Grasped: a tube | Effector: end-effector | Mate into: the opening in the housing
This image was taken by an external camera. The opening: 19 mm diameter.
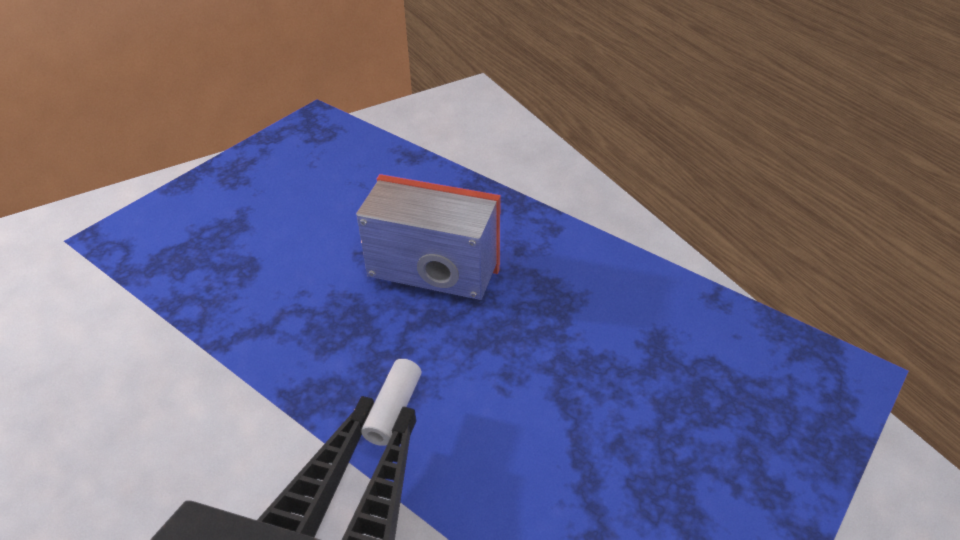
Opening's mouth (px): (437, 272)
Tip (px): (407, 368)
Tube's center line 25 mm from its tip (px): (392, 400)
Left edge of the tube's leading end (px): (394, 362)
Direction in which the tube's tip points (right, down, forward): [0.29, -0.67, 0.69]
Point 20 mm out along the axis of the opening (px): (427, 291)
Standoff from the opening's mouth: 88.0 mm
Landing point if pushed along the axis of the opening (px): (451, 273)

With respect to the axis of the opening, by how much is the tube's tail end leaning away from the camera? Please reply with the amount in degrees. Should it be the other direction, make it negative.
0

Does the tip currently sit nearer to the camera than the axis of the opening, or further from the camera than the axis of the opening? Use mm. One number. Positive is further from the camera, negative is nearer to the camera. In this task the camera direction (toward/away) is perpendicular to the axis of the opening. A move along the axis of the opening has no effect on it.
-5.0

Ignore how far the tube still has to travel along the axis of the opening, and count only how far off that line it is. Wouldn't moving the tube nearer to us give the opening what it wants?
No
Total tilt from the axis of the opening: 0°
